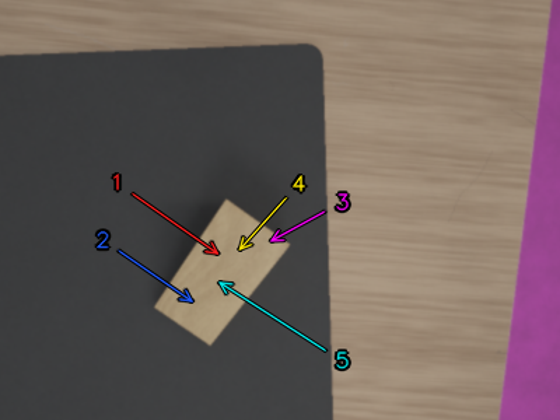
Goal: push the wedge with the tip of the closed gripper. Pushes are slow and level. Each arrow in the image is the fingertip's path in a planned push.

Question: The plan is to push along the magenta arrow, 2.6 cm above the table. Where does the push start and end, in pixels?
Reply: From (324, 211) to (271, 240)

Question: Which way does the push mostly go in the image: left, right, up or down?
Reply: left

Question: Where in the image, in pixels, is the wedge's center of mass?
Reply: (228, 262)

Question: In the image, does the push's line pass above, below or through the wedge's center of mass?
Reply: Through it

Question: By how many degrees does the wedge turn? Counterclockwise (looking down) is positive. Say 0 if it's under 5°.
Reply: 0
